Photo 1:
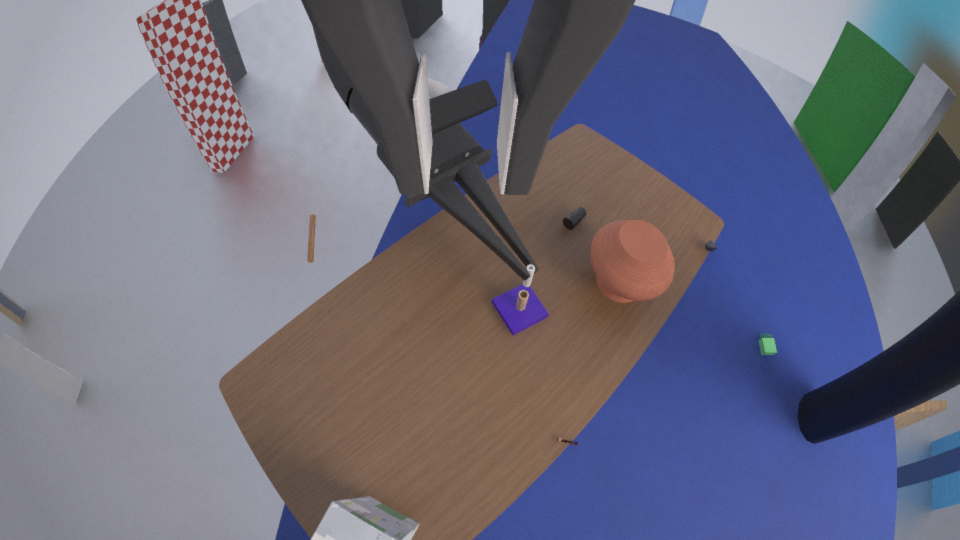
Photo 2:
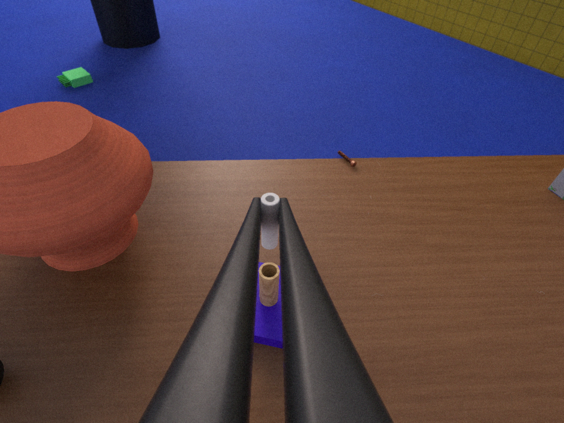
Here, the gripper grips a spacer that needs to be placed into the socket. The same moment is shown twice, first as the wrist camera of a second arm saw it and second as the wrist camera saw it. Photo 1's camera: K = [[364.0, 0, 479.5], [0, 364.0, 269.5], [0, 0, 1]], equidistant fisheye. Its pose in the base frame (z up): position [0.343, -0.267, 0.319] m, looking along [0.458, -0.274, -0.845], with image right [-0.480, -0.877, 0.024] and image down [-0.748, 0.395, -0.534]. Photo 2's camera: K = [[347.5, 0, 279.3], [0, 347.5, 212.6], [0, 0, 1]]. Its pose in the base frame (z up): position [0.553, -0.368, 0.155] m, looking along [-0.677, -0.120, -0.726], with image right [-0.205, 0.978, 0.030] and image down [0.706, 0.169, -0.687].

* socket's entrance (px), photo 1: [523, 294]
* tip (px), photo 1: [526, 283]
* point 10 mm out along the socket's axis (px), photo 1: [525, 289]
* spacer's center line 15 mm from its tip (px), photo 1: [529, 274]
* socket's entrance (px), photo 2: [269, 270]
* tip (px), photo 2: [269, 243]
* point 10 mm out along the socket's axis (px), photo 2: [269, 258]
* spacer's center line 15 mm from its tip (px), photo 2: [269, 219]
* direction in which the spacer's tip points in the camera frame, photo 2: [-0.03, 0.69, 0.73]
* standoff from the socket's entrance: 21 mm
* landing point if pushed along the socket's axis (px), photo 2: [269, 270]
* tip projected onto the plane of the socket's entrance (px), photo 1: [523, 294]

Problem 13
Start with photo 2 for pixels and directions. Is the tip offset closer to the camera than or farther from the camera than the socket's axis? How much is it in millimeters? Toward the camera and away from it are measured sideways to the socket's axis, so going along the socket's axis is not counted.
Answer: 0 mm
